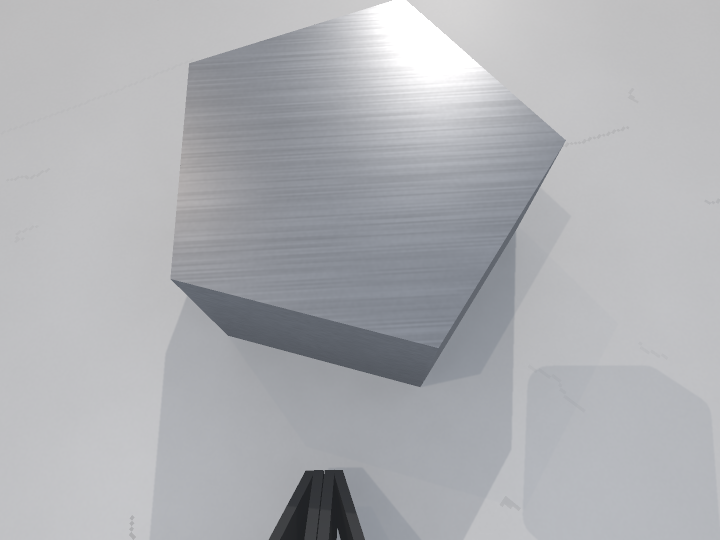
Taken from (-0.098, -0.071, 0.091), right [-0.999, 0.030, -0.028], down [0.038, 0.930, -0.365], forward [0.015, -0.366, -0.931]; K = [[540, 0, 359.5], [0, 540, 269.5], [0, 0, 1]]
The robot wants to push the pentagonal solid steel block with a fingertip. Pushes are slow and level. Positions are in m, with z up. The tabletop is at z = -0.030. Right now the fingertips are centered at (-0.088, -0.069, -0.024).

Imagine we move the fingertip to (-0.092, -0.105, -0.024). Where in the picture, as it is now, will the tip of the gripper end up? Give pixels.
(343, 318)

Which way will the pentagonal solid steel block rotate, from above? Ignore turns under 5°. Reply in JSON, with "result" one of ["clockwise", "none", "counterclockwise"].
{"result": "none"}

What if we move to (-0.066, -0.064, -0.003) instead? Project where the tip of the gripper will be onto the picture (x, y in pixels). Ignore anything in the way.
(179, 535)
